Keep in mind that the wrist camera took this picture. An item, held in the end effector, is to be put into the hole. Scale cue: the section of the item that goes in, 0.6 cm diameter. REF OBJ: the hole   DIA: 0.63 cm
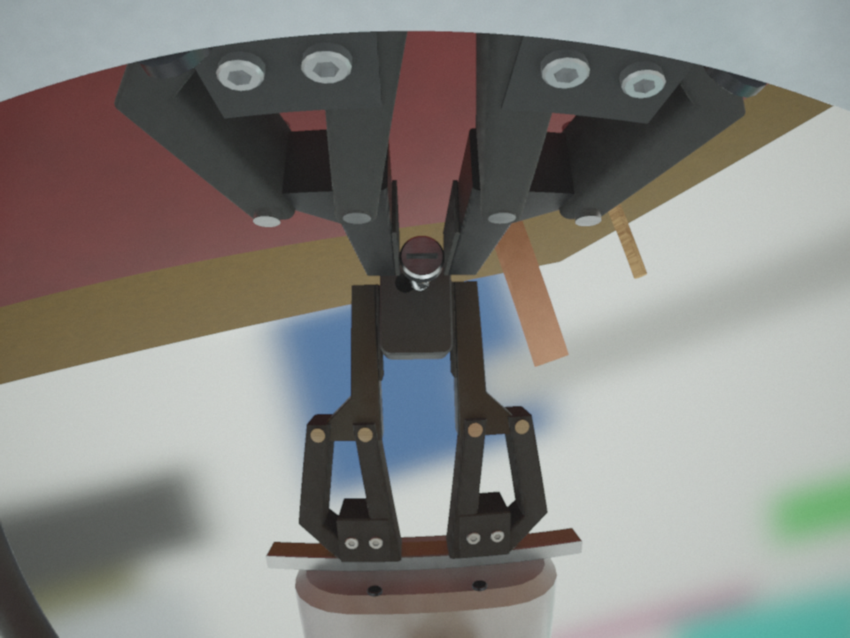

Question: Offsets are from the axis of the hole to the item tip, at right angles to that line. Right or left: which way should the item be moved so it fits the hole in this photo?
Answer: left
